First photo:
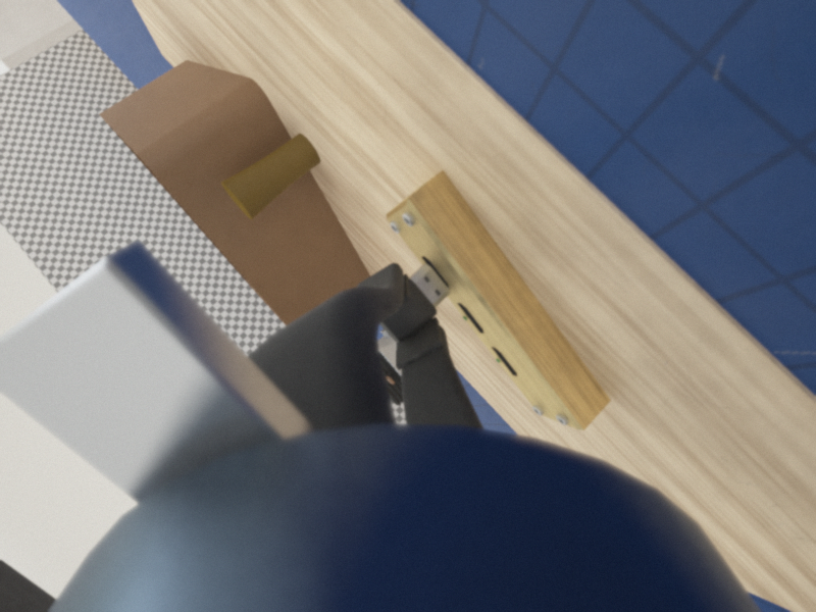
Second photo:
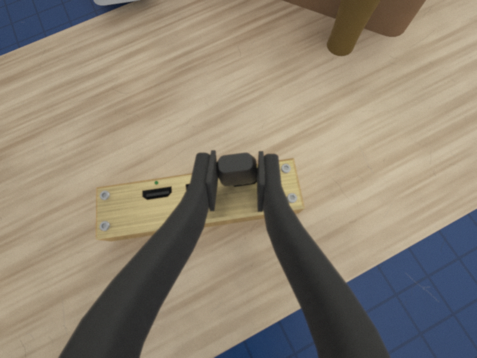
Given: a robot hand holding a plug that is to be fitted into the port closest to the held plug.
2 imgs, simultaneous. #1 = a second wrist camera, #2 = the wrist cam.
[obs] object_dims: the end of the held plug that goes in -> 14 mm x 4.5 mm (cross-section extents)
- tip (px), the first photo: [438, 278]
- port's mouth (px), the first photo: [436, 272]
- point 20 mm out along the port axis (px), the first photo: [394, 308]
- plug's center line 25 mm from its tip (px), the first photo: [388, 326]
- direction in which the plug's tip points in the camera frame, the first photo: [0.70, -0.67, 0.22]
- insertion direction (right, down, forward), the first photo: [0.73, -0.65, 0.23]
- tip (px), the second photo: [239, 180]
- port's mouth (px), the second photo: [244, 180]
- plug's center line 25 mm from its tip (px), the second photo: [235, 163]
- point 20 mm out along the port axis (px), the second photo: [243, 167]
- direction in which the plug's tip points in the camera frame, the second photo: [0.07, 0.28, 0.96]
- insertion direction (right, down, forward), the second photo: [0.04, 0.28, 0.96]
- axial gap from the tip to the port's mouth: 0.7 mm
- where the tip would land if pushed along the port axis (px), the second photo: [239, 180]
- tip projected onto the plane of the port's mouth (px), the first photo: [439, 277]

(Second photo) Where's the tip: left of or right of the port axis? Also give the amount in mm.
left, 2.1 mm

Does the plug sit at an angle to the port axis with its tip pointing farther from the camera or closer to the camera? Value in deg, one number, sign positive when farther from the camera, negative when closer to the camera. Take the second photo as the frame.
0

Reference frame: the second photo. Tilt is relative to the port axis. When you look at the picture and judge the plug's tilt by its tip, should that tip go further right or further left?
The tip should go further left.
